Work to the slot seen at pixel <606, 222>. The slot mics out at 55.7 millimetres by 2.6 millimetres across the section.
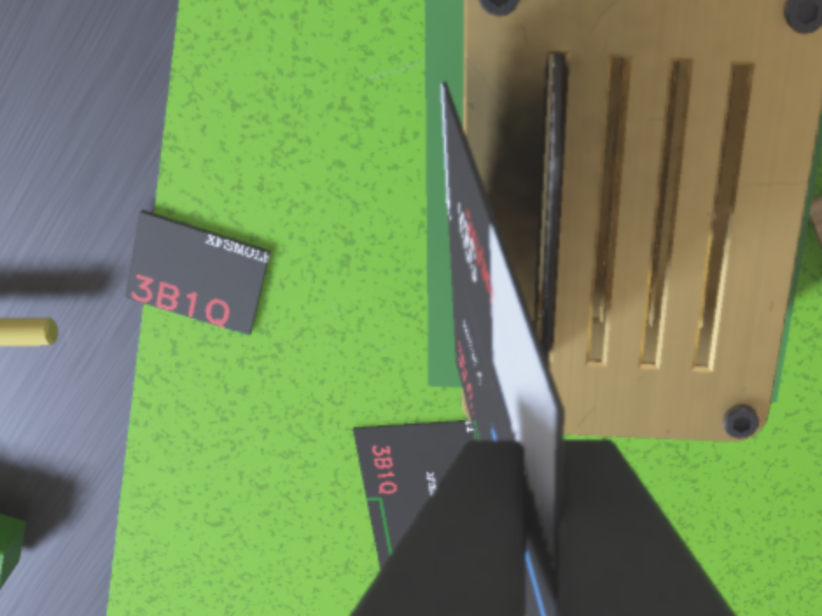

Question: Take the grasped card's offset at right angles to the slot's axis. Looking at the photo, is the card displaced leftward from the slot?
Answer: Yes

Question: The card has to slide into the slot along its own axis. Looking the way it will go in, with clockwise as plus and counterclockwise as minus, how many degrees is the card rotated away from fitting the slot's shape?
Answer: -3°

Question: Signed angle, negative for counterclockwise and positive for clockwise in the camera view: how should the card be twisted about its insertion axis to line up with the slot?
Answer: 3°

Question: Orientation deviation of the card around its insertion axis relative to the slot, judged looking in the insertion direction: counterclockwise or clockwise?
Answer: counterclockwise

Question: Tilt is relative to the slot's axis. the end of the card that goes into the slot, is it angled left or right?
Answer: left

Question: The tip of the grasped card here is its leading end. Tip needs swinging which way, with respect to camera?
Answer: Away from the camera.

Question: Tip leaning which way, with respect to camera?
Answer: Toward the camera.

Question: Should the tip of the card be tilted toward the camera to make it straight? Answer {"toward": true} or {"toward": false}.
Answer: {"toward": false}

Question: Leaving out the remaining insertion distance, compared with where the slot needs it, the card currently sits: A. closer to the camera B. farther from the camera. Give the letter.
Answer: B
